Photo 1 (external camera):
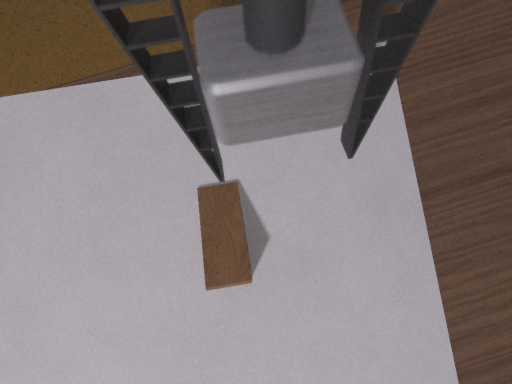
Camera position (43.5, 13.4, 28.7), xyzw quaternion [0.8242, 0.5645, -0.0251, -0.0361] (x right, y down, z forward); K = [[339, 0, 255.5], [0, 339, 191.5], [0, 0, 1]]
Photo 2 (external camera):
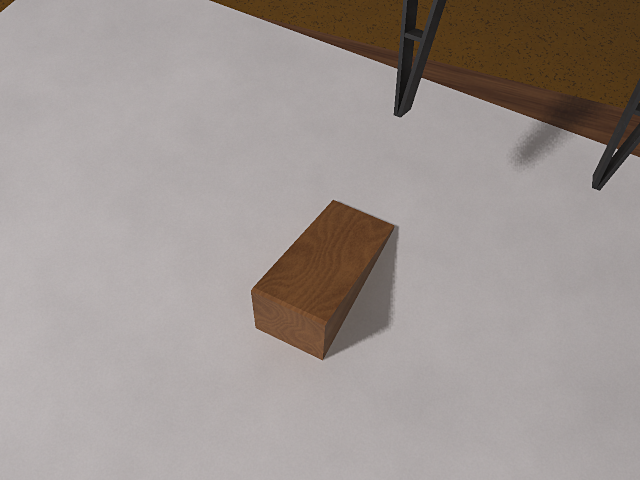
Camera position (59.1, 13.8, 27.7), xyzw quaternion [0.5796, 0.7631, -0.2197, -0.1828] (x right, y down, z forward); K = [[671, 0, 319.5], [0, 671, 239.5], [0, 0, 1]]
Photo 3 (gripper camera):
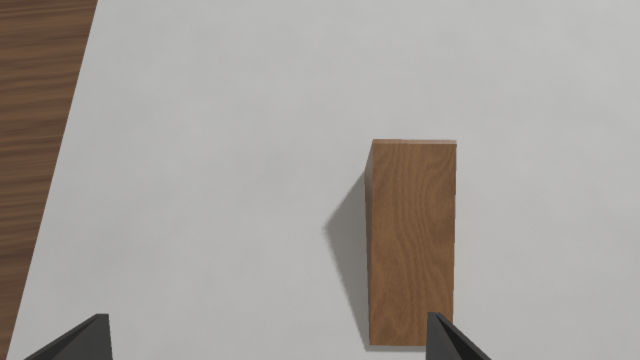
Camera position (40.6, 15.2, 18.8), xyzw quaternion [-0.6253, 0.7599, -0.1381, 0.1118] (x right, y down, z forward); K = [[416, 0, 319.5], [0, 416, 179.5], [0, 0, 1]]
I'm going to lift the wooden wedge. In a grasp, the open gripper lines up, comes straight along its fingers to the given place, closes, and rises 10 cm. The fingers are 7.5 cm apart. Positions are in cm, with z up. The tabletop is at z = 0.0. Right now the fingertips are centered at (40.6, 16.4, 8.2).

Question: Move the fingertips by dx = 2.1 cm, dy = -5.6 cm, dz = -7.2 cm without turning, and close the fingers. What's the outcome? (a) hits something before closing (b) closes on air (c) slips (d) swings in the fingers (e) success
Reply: e

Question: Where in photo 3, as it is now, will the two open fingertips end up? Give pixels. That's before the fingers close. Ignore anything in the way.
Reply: (322, 262) and (498, 262)

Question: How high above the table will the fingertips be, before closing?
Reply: 1.0 cm

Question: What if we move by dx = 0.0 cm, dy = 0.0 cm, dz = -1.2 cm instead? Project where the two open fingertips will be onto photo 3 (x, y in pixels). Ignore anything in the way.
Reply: (132, 343) and (415, 342)

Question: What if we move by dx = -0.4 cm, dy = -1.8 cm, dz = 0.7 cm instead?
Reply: (180, 348) and (516, 347)

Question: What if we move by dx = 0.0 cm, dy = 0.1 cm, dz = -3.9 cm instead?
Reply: (164, 342) and (395, 341)

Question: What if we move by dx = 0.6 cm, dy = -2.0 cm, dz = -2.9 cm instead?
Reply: (219, 308) and (459, 307)

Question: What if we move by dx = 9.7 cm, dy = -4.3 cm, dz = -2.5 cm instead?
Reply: (252, 51) and (448, 51)
